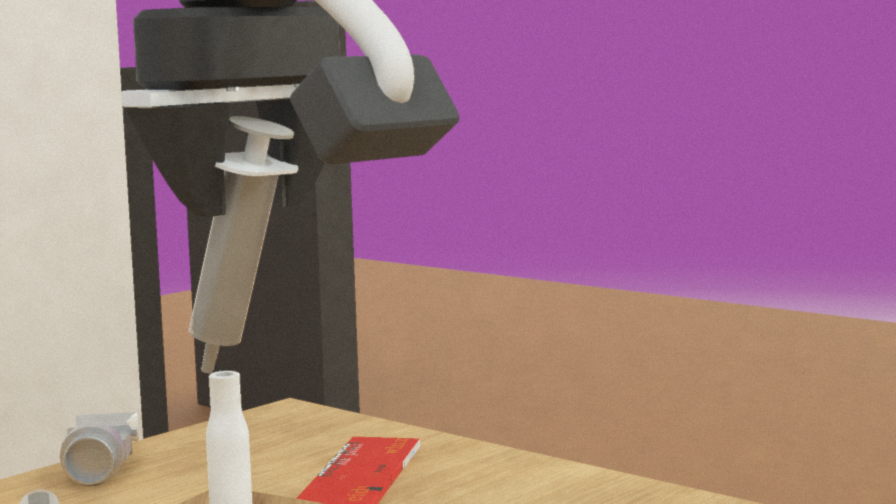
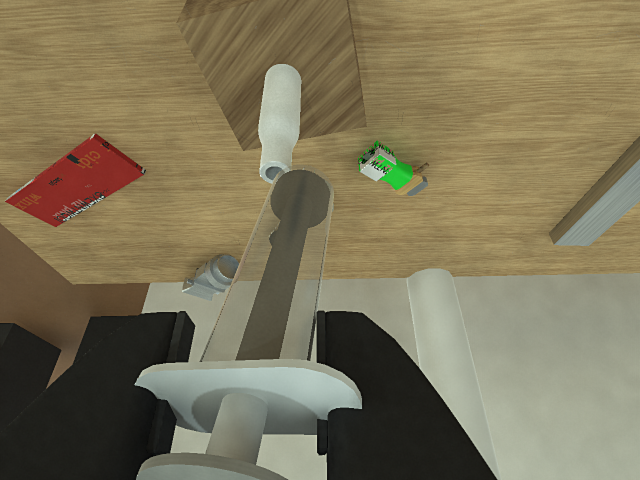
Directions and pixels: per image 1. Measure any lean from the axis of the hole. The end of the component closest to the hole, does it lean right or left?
It leans left.
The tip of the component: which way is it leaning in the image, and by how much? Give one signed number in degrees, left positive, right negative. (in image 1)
15°
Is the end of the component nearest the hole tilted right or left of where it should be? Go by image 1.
left
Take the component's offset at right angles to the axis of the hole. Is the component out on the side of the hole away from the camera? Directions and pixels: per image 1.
No
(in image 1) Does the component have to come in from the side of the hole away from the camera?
No
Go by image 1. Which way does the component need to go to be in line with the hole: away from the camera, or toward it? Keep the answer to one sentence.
It needs to go away from the camera.
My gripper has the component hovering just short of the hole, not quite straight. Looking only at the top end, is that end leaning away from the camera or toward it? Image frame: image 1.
Toward the camera.
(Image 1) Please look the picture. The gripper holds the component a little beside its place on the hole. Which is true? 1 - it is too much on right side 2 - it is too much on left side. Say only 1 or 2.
2
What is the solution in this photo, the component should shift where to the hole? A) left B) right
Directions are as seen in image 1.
B
